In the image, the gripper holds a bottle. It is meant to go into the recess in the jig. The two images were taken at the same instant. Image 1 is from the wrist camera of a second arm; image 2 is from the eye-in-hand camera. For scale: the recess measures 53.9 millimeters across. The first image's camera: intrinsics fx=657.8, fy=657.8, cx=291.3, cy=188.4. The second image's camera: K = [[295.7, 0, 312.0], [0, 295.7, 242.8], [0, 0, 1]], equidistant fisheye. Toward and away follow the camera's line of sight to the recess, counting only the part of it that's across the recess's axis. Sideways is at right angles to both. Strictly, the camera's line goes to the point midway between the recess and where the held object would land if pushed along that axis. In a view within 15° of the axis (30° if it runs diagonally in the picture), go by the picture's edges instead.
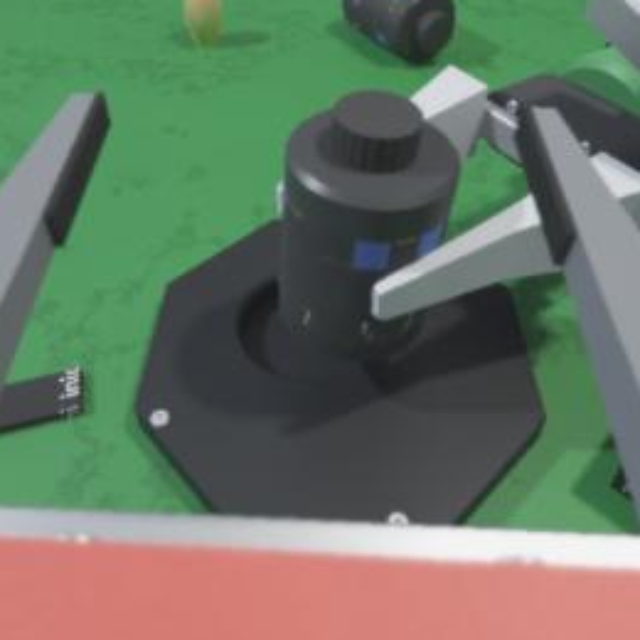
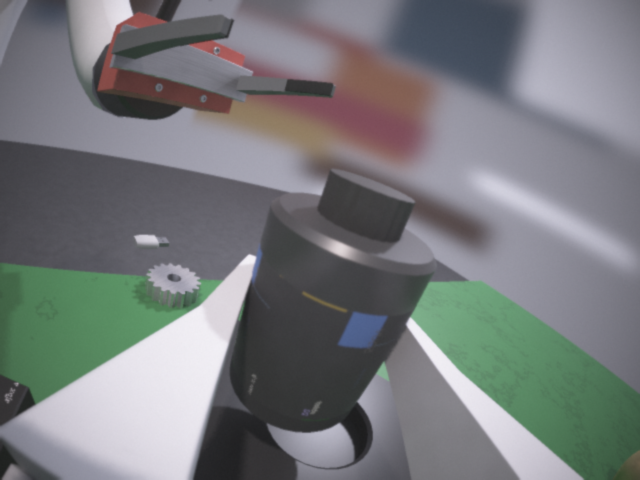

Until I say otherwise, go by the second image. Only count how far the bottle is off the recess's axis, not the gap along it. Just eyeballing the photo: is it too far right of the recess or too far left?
It's too far left.
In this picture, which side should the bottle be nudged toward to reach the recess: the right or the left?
It should be nudged toward the right.
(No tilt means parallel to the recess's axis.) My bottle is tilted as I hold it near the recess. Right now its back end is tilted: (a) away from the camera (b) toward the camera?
b
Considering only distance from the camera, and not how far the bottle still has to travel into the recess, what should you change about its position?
Move it farther from the camera
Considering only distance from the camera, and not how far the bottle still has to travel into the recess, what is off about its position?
It is too close to the camera
